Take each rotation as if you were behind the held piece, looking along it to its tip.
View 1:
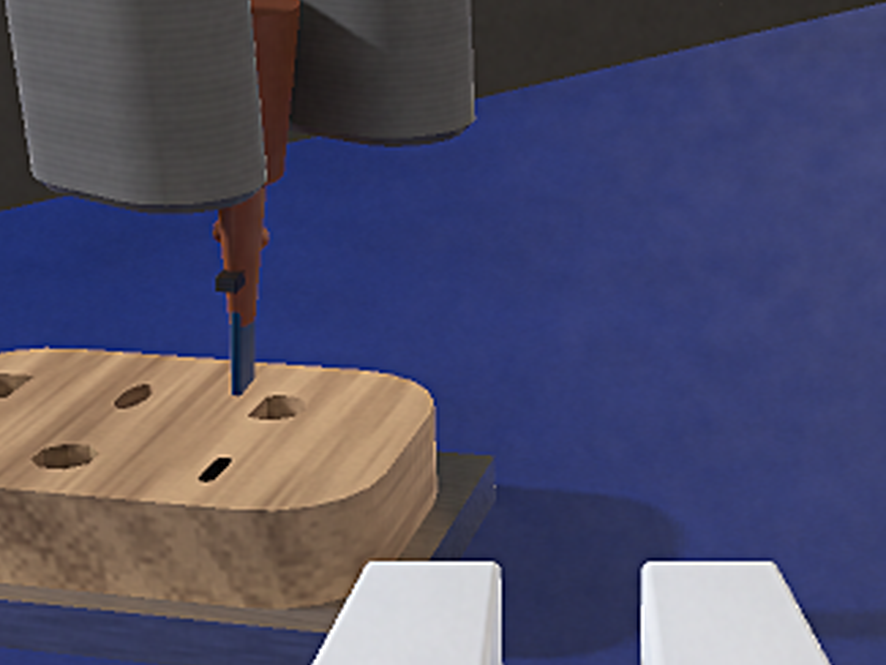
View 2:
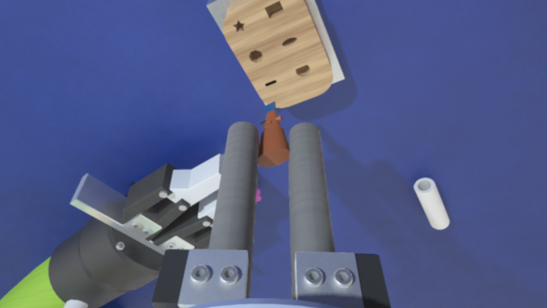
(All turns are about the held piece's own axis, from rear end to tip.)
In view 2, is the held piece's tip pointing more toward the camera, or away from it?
away
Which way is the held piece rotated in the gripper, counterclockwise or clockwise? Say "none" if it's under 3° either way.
counterclockwise
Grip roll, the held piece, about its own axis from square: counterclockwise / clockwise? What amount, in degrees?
31.1° counterclockwise
